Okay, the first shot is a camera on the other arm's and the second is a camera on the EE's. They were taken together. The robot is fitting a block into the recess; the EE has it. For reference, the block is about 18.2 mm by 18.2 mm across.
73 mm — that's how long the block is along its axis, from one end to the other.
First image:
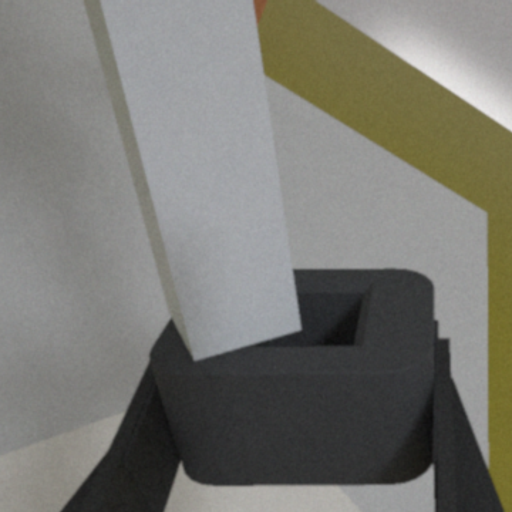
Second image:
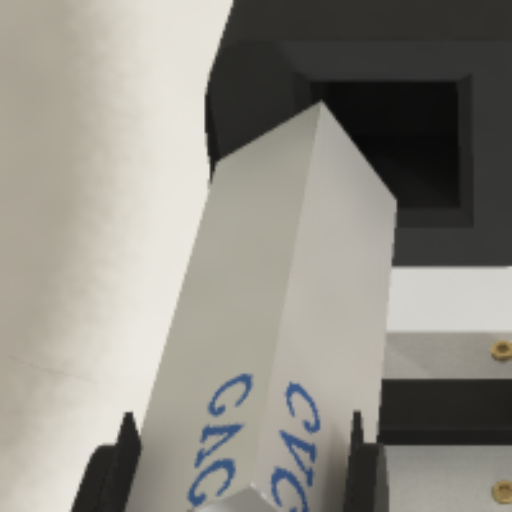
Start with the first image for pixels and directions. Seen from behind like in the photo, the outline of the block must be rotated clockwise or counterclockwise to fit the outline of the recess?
clockwise
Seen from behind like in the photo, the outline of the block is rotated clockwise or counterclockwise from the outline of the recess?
counterclockwise
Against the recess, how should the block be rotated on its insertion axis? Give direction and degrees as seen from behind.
Clockwise 31°
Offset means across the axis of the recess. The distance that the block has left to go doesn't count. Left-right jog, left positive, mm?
-12.2 mm
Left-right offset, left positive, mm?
12.2 mm
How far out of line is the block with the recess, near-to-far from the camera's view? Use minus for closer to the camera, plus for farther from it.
-0.7 mm
